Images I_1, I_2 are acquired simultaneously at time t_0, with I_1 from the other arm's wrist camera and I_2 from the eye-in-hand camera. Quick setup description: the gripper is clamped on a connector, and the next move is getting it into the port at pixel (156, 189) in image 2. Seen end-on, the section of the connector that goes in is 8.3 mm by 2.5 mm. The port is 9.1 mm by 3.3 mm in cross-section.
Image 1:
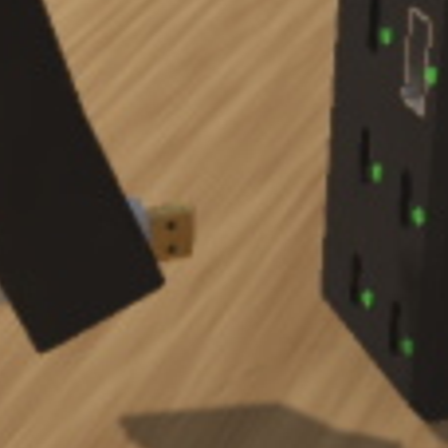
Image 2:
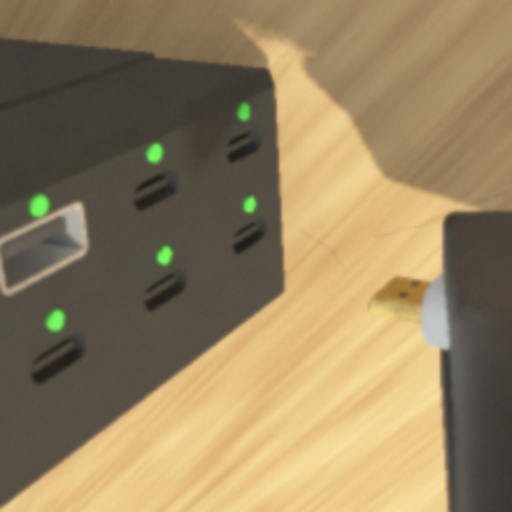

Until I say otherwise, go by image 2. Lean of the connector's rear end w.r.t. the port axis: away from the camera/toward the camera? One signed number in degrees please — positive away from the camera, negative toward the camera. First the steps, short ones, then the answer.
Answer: Leading end at (382, 294)
10 mm back along its center line: (463, 308)
If it were straight, that would be at (463, 308)
The difference has a component of 0.0 px away from the camera
At about 2.75 px/mm, that's 0.0 / 2.75 = 0.0 mm
Its rear end leans asin(0.0 / 10) = 0° that way
Final answer: 0
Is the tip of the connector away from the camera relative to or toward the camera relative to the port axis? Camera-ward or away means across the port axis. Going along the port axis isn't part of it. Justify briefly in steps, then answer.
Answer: Image 2: leading end at (382, 294), port at (156, 189)
Image 1: leading end at (191, 228), port at (405, 200)
Let g be the gap along the axis, d the offset away from image 2's camera, and s the offset downward in image 2
s ≈ 7.9 mm
In image 2 it looks 26.8 mm out along the axis: 0.83 g + 0.56 d - 0.02 s = 26.8
In image 1 it looks -1.1 mm across the axis (down is positive): 0.56 d - 0.83 s = -1.1
Solving: g = 25.9 mm, d = 9.7 mm
Final answer: Away
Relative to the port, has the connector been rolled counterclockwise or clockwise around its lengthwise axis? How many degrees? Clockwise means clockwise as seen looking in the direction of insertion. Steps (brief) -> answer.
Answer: Across its leading end, its midline runs from (382, 284) to (382, 304)
Matched to the port, that would run from (382, 284) to (382, 304)
So it's rolled about 0°
Final answer: 0°
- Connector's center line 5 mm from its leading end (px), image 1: (156, 234)
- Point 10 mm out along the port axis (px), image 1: (336, 212)
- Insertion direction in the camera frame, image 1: [0.94, -0.13, 0.32]
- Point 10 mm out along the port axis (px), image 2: (231, 200)
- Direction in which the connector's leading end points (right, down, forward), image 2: [-0.92, -0.17, 0.36]
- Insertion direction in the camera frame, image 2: [-0.92, -0.17, 0.36]
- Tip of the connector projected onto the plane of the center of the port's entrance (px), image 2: (191, 261)
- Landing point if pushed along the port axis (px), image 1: (366, 198)
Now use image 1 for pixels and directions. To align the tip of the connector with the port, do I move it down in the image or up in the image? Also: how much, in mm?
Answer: Down, 1.1 mm
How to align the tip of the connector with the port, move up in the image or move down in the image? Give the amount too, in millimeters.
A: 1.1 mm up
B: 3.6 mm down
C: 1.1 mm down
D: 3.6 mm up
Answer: C
